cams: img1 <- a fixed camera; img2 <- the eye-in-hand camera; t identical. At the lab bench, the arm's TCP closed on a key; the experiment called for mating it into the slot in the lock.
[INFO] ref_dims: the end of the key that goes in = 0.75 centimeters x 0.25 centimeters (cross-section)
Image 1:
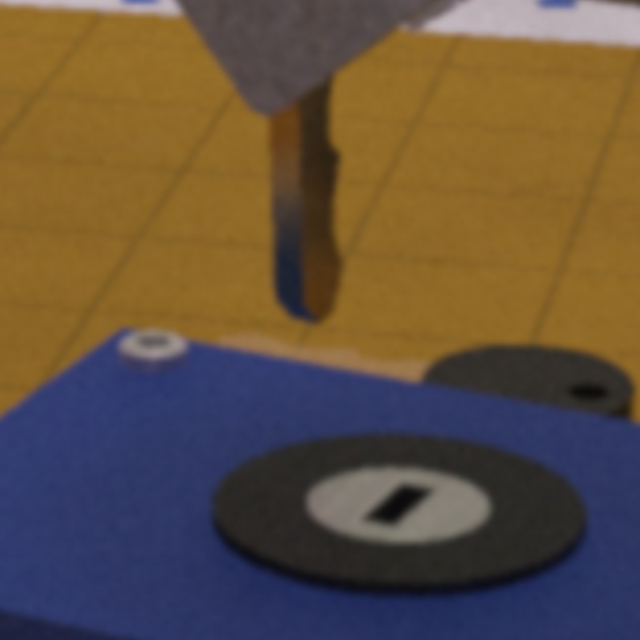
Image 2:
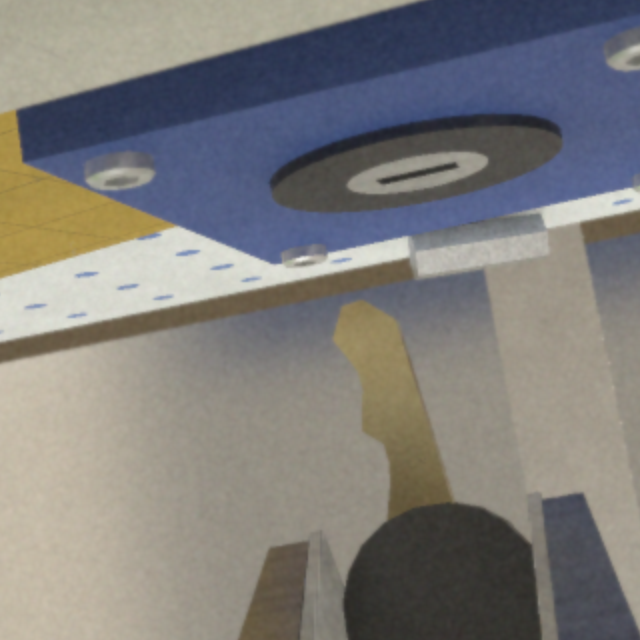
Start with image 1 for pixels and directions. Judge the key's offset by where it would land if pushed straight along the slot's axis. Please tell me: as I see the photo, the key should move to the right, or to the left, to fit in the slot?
To the right
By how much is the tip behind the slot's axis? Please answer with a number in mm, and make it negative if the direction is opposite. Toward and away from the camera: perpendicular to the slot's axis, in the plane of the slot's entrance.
14.9
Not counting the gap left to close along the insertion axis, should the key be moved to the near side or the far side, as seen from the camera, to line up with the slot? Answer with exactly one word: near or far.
near
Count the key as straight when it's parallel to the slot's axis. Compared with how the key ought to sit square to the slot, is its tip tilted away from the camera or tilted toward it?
Away from the camera
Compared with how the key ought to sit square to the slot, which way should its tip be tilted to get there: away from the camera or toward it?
Toward it
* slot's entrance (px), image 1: [398, 504]
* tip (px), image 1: [312, 315]
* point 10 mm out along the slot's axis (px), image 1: [401, 379]
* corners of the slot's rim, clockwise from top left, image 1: [360, 520], [401, 483], [435, 489], [394, 527]
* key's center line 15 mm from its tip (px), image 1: [307, 139]
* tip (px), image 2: [354, 304]
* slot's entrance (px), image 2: [417, 173]
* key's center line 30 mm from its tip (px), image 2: [442, 590]
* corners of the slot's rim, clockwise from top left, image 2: [375, 179], [455, 161], [460, 167], [381, 184]
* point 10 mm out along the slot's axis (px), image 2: [437, 277]
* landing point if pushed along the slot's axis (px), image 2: [339, 218]
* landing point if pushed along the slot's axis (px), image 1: [310, 425]
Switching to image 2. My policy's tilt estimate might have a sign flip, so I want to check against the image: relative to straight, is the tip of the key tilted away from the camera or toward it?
The tip is tilted away from the camera.
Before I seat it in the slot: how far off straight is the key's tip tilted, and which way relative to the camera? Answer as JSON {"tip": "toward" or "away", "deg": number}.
{"tip": "away", "deg": 2}
